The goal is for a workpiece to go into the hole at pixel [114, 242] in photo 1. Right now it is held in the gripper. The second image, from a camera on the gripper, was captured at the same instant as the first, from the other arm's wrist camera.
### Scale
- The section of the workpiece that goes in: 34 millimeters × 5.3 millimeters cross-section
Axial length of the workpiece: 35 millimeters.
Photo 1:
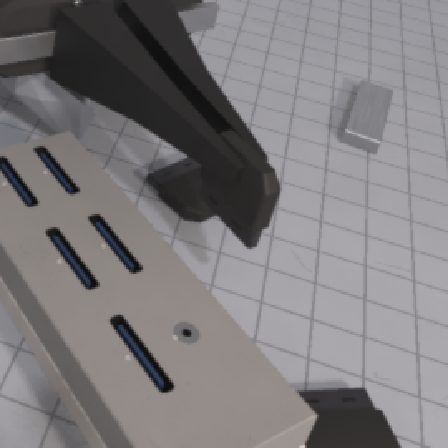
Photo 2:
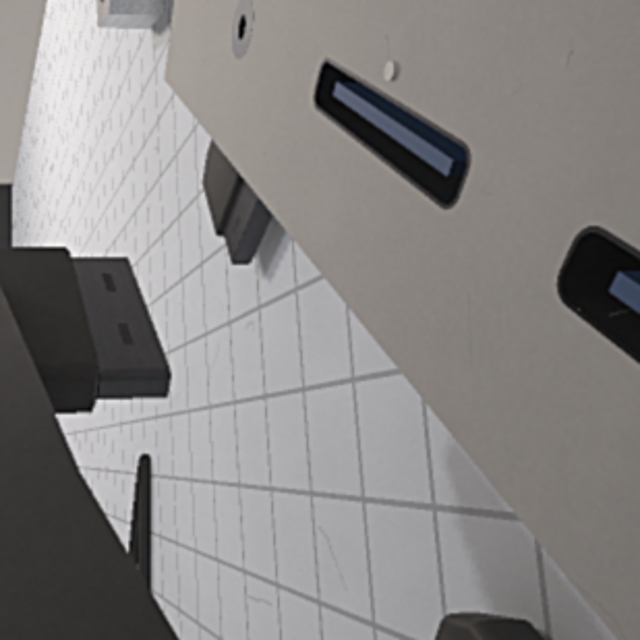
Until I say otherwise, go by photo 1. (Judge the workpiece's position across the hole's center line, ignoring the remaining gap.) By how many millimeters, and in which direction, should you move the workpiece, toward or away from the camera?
13.3 mm toward the camera
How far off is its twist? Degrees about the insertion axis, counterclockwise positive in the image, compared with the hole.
-2
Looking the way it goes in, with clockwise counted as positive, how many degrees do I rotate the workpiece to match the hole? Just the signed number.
-2
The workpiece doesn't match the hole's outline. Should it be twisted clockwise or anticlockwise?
anticlockwise
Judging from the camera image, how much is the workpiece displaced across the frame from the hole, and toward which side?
41.4 mm toward the right
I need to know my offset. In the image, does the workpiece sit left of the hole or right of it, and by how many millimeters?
Right of it, 41.4 mm
